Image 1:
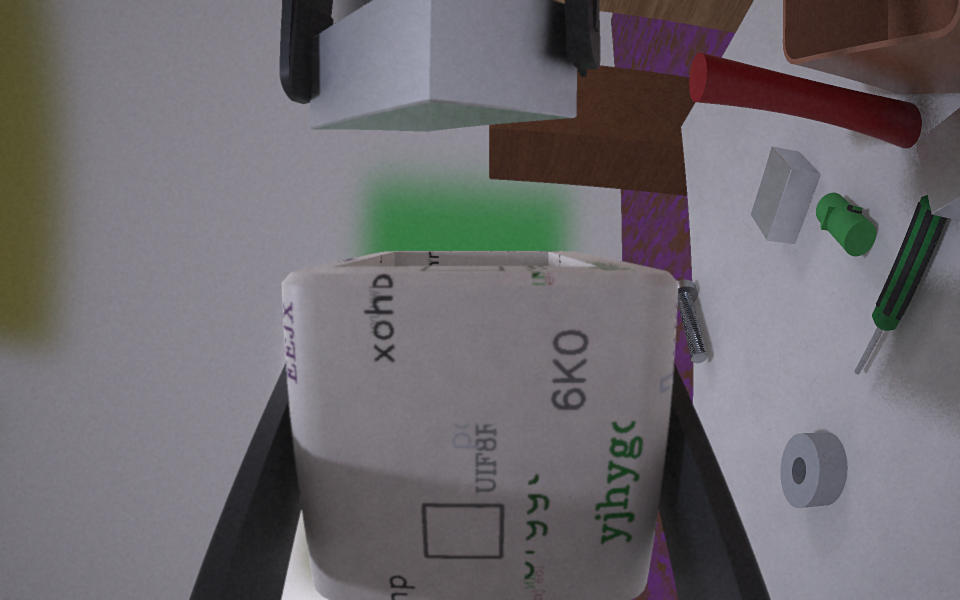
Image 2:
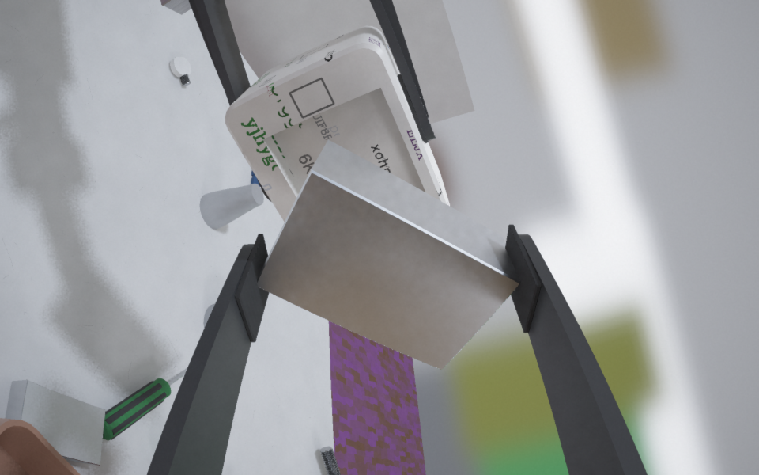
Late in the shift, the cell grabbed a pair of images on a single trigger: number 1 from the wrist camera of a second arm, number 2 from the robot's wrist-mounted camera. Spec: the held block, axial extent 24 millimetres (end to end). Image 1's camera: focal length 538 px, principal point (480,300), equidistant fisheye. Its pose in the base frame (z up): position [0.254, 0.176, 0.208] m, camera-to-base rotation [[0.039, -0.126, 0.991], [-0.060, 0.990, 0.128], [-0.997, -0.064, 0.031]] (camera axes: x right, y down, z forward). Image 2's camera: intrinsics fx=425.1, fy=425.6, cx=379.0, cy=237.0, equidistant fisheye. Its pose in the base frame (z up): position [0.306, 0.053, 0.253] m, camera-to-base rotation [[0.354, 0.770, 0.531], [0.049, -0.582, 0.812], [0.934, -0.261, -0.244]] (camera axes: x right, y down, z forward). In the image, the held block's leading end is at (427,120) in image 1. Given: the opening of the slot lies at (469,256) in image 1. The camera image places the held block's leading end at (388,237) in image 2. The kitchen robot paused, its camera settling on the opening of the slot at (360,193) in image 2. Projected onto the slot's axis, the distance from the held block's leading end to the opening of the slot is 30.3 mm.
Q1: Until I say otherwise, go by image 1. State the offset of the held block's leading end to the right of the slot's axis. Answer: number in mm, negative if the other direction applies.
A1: -9

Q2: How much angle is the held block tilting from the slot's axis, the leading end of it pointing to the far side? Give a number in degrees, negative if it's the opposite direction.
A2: +6

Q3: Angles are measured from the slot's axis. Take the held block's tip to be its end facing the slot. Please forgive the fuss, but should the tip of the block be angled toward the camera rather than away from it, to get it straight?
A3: Yes

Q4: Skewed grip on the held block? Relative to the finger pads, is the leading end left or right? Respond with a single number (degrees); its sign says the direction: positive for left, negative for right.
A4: +3

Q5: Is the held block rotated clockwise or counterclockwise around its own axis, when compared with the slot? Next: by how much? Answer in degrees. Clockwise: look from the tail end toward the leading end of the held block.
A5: Counterclockwise, 38 degrees

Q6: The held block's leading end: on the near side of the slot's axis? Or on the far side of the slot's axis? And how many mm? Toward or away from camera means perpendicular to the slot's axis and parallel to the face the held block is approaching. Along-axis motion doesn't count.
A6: Far side, 2 mm

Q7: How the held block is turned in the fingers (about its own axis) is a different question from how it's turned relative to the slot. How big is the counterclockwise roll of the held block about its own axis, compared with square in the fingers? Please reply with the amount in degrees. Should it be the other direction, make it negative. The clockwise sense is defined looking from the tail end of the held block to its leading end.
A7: -32
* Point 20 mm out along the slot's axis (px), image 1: (469,164)
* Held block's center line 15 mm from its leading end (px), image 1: (428,55)
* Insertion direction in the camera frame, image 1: [0.00, 0.99, 0.13]
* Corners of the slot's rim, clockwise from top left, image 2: (262,139), (380,87), (446,242), (344,277)
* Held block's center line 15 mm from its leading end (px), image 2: (387,266)
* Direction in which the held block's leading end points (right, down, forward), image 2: [0.04, -0.48, 0.88]
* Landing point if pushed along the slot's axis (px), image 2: (386,188)
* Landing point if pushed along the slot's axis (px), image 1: (427,256)
